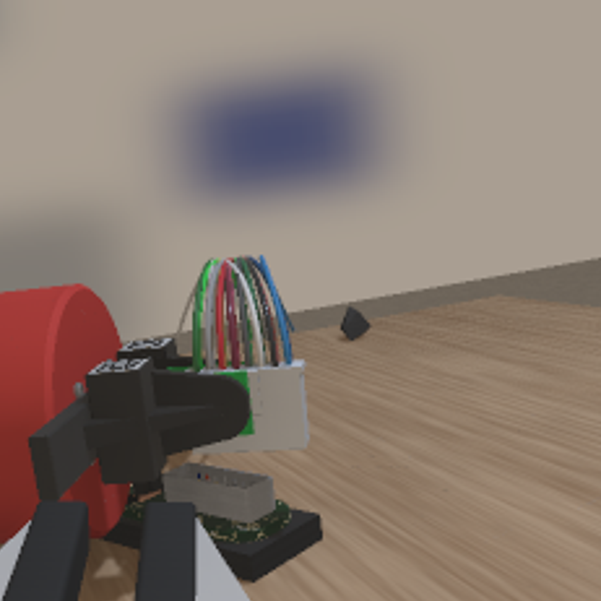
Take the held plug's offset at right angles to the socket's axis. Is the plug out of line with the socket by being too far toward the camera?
Yes
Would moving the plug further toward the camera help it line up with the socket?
No
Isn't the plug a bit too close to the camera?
Yes
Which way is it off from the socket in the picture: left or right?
Right
